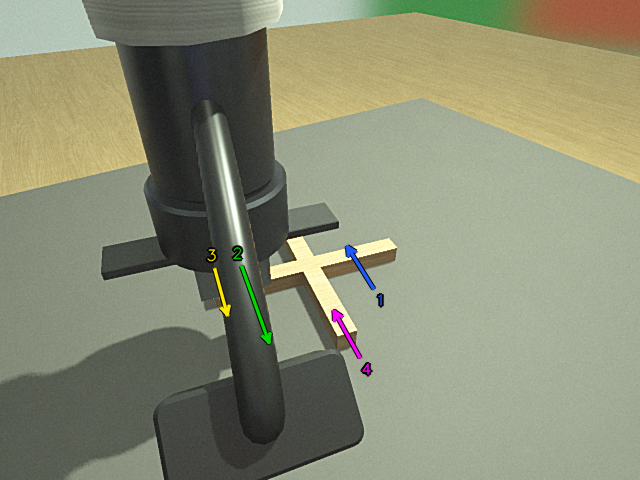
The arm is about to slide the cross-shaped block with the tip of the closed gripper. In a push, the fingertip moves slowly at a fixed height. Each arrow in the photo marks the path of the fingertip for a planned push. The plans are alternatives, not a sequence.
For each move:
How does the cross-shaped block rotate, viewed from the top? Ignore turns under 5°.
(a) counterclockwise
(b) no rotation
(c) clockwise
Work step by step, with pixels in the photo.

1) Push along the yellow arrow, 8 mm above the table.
Center of mass: (308, 270)
Path: (214, 269) to (227, 314)
Looking along the push, its line passes 72 mm right of the center of mass.
Pushing on the right turns it counterclockwise.
Answer: a

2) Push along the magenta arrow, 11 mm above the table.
Center of mass: (308, 270)
Path: (359, 357) to (334, 311)
Looking along the push, its line passes 1 mm right of the center of mass.
That leaves almost no lever to turn it.
Answer: b
